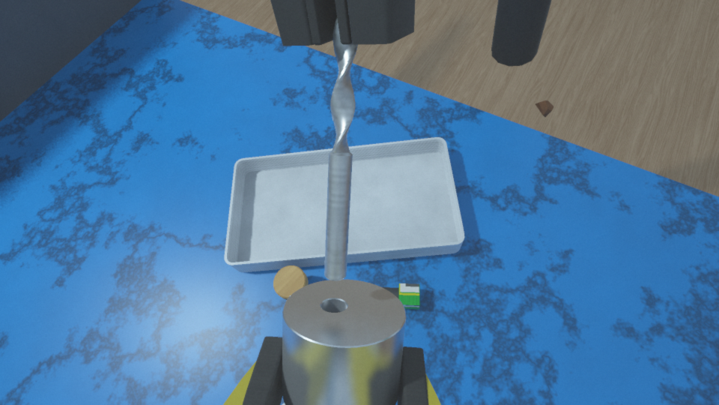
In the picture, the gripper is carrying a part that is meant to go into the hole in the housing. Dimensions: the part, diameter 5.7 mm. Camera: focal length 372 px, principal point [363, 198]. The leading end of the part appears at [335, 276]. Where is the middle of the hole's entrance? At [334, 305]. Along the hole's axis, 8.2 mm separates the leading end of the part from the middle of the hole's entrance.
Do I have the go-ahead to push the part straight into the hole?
Yes. It's lined up and straight, so push it straight in.
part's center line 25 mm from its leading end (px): [339, 182]
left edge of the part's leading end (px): [326, 276]
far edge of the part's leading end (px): [335, 272]
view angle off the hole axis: 59°
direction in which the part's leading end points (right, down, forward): [-0.06, 0.96, 0.26]
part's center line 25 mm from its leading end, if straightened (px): [339, 182]
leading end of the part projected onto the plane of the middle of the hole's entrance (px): [334, 305]
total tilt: 0°
